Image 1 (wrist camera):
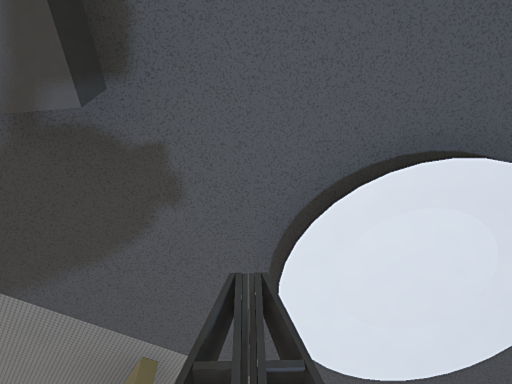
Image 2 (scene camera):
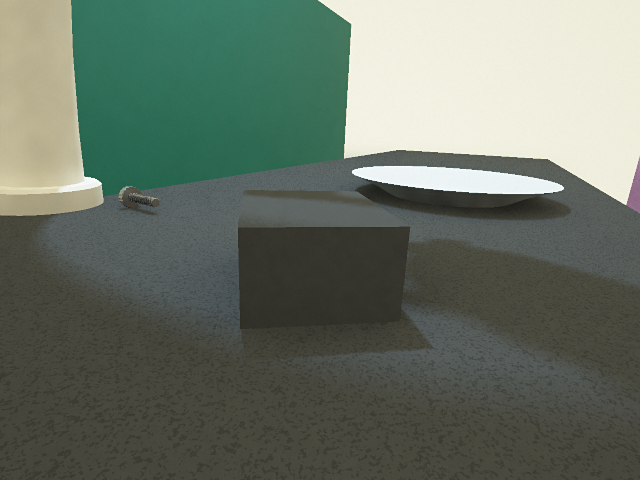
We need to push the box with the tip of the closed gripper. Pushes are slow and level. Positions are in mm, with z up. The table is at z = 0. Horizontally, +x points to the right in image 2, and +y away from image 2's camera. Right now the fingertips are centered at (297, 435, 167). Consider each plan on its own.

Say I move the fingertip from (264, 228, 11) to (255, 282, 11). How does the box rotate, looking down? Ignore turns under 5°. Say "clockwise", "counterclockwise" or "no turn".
clockwise

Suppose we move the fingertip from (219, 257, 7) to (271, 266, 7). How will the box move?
It slides, and turns counterclockwise by about 30° (seen from above).

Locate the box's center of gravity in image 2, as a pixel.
(310, 246)
